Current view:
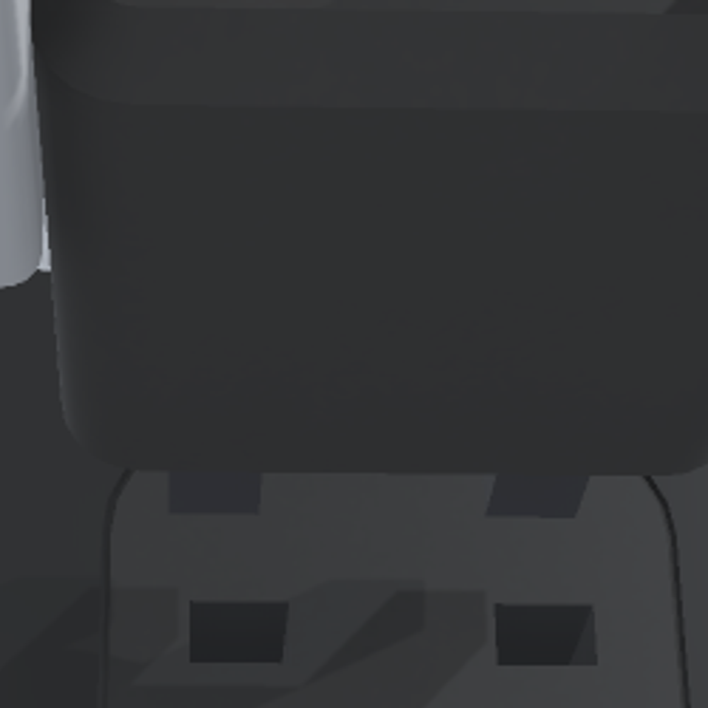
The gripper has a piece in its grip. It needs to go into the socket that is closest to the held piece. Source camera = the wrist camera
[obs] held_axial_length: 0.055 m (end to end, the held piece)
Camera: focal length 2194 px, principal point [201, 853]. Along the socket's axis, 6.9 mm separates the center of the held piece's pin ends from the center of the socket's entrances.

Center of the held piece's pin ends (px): [370, 494]
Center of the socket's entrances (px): [392, 633]
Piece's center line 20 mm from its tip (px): [399, 331]
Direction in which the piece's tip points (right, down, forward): [-0.02, 0.35, 0.94]
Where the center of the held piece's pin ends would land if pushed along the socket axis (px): [362, 541]
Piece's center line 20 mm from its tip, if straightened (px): [399, 331]

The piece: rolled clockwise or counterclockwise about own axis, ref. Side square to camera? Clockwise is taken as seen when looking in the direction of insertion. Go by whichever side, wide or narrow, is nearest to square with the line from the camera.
Counterclockwise

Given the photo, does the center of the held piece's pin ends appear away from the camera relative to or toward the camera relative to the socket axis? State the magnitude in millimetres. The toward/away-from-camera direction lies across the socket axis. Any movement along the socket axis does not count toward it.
Away, 6.9 mm

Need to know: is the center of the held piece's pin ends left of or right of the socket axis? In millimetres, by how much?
Left, 3.4 mm

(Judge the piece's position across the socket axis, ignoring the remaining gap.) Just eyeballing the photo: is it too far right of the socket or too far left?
It's too far left.
